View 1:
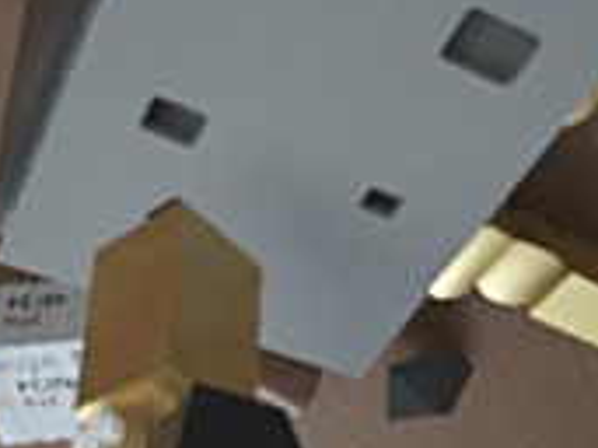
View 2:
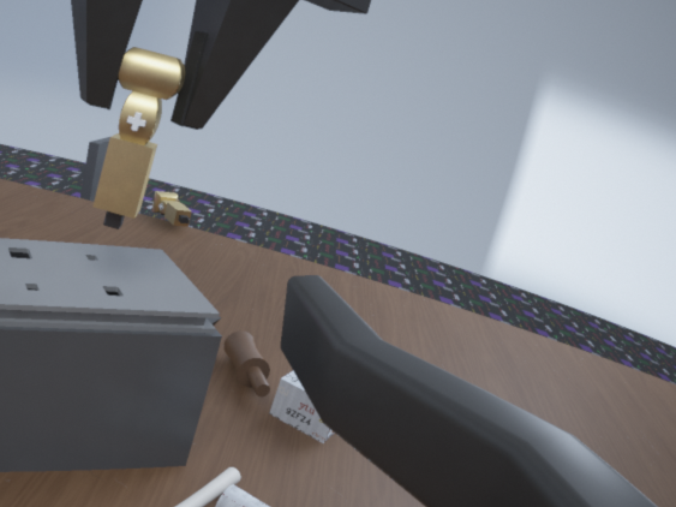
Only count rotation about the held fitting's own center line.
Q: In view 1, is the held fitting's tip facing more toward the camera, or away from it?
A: Away
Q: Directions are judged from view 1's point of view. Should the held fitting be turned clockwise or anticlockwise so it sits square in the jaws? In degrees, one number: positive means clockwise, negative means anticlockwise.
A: -25
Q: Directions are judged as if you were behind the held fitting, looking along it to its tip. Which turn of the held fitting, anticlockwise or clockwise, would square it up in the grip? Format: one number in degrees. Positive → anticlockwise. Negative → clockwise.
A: +25
